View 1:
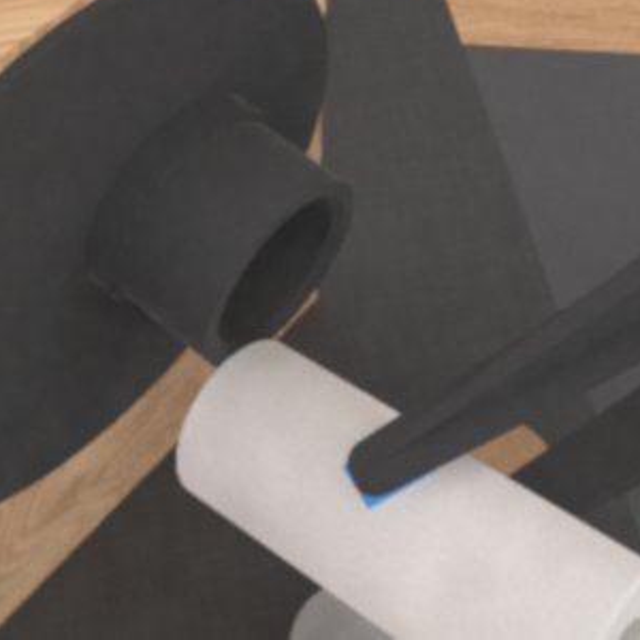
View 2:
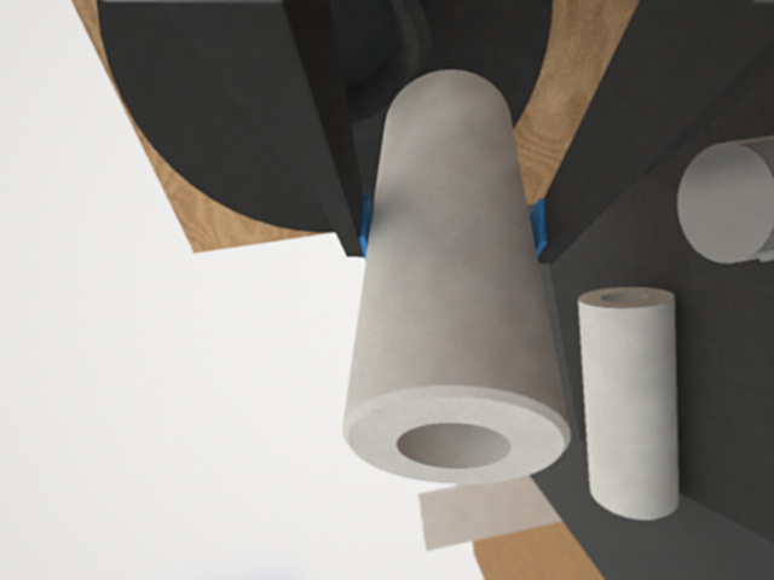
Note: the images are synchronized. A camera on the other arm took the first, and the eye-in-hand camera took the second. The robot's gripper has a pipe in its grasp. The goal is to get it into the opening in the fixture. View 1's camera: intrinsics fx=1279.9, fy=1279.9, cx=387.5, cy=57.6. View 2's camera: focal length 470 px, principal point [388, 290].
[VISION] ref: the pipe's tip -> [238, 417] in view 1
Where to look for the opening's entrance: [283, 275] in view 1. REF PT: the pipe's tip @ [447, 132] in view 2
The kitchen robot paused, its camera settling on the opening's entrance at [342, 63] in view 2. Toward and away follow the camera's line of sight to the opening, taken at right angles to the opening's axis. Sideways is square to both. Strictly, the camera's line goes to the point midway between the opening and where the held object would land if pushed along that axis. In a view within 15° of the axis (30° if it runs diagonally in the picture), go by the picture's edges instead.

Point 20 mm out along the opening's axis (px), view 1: [349, 325]
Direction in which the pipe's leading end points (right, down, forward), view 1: [-0.78, -0.31, 0.54]
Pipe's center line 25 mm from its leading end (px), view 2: [447, 180]
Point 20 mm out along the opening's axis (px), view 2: [353, 98]
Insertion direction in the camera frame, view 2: [-0.19, -0.75, 0.63]
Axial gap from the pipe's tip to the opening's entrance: 6 mm
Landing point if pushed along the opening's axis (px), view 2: [442, 123]
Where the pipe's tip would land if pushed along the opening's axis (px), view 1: [220, 402]
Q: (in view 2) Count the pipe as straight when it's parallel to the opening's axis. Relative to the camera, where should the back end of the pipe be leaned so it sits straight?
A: Away from the camera
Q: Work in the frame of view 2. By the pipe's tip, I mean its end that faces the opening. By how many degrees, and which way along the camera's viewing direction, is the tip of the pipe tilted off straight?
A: 6° away from the camera
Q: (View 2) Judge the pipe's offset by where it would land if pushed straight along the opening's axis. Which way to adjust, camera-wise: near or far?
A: Near.
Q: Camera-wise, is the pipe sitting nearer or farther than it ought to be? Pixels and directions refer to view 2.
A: farther
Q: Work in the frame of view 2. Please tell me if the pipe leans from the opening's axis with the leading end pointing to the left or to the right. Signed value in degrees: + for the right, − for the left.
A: 14
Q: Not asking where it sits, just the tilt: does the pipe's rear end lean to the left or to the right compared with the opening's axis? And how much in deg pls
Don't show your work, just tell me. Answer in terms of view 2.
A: 14° left
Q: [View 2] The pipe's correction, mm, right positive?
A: -21 mm
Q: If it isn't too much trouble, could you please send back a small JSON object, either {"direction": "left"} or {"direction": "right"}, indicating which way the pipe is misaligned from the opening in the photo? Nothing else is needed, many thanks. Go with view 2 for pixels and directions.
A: {"direction": "right"}
